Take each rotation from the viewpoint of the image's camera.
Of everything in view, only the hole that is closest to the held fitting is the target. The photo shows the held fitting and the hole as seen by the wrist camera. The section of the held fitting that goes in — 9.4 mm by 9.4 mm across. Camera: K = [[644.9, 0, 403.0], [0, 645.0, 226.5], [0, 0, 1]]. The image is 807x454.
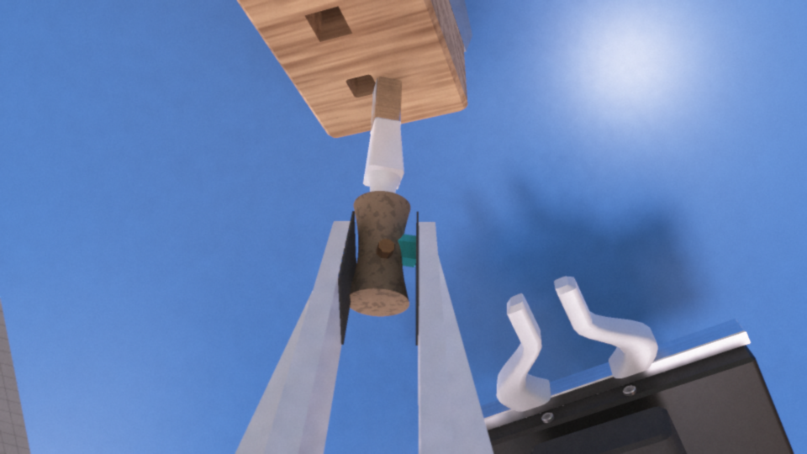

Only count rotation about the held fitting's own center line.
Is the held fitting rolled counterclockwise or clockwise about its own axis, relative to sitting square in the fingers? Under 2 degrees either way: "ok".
clockwise

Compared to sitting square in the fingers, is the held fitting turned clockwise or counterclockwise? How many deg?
clockwise, 14 degrees

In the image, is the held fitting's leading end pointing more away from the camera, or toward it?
away
